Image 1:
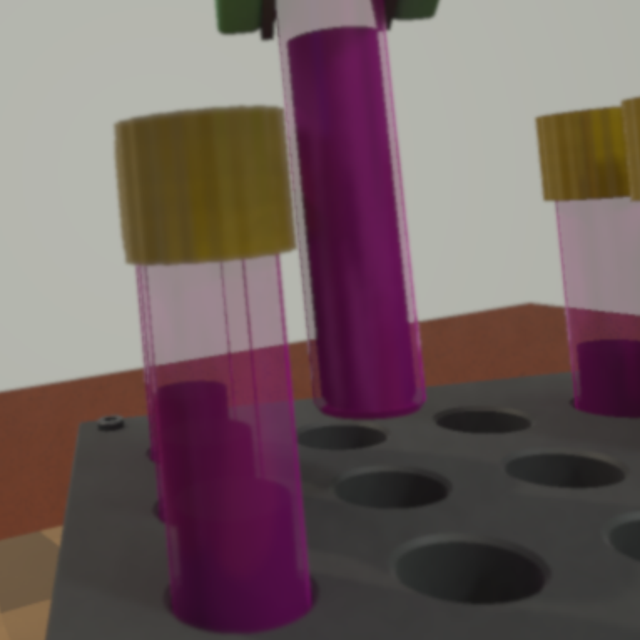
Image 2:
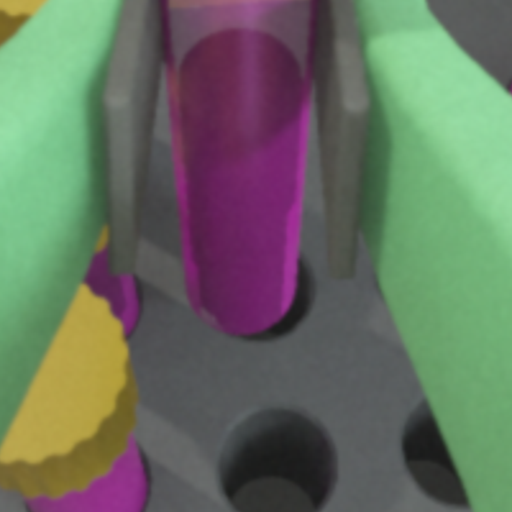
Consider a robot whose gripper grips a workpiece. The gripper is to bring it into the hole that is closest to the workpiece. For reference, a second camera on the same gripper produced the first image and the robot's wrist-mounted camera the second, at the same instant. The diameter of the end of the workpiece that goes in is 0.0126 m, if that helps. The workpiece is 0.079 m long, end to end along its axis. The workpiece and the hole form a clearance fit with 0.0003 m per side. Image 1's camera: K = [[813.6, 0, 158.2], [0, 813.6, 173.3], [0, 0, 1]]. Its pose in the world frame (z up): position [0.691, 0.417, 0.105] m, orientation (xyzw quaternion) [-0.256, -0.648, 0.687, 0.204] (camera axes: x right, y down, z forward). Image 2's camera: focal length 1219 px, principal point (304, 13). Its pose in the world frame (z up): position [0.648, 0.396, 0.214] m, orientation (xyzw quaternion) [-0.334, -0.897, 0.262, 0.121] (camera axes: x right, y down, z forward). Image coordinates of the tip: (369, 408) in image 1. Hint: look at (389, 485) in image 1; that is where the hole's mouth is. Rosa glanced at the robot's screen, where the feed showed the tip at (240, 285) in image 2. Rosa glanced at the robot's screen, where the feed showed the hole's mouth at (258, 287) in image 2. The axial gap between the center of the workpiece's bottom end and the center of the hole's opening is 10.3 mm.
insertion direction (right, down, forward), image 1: [0.09, 1.00, -0.03]
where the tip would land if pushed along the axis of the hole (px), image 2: (240, 316)

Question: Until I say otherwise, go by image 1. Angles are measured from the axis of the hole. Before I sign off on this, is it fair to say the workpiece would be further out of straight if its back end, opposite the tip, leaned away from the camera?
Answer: Yes

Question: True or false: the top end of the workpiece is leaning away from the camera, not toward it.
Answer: True
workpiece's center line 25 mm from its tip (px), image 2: (240, 181)
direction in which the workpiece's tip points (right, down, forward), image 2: [-0.04, 0.59, 0.81]
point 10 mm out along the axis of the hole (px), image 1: (381, 401)

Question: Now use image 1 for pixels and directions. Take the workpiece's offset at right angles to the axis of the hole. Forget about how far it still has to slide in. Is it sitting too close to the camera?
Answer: Yes

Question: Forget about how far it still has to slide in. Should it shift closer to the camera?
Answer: No
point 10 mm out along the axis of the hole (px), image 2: (259, 256)
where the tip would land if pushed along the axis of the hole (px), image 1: (378, 498)

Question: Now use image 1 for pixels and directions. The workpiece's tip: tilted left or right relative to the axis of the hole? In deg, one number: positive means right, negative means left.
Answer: 1
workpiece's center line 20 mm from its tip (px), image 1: (351, 234)
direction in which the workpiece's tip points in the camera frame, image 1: [0.08, 0.99, -0.08]

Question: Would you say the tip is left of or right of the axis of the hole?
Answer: left

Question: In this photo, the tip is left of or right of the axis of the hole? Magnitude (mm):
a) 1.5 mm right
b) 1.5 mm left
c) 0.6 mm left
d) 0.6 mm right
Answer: b
